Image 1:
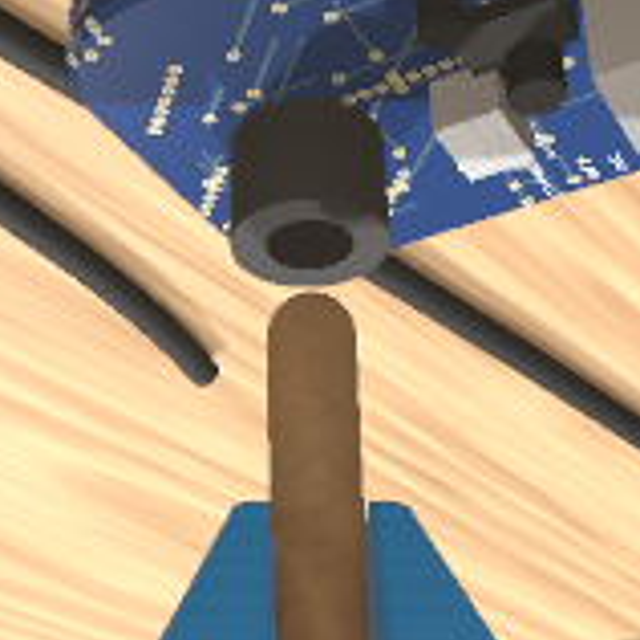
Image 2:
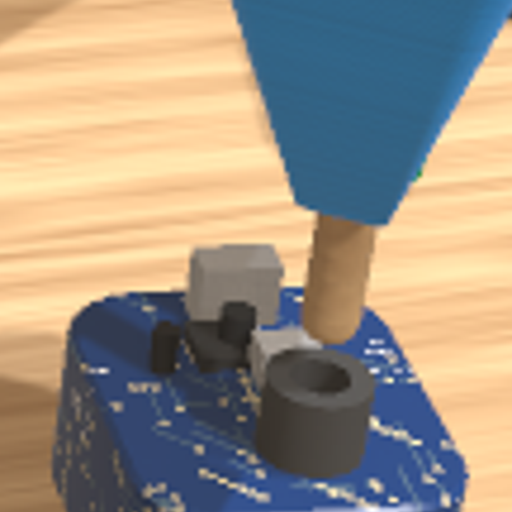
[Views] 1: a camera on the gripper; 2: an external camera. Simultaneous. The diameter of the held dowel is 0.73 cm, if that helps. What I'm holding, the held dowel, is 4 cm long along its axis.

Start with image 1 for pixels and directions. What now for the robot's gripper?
It's lined up and straight, so push it straight in.
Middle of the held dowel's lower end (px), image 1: (310, 298)
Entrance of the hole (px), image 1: (309, 245)
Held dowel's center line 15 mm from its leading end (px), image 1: (315, 465)
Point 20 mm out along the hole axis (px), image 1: (316, 463)
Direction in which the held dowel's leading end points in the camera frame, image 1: [0.00, -0.89, 0.45]
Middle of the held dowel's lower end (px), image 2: (326, 340)
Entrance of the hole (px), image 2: (320, 376)
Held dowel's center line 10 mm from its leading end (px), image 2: (338, 268)
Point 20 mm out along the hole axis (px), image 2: (344, 232)
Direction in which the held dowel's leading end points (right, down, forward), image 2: [-0.10, 0.83, 0.54]
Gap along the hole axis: 5.2 mm
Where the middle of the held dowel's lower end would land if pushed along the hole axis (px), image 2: (320, 377)
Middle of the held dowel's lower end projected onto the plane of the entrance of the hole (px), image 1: (308, 245)
